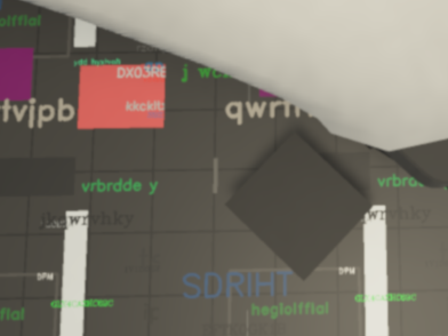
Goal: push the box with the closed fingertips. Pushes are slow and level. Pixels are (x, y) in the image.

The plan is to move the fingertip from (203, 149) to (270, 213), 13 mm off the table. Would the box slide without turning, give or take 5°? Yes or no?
No
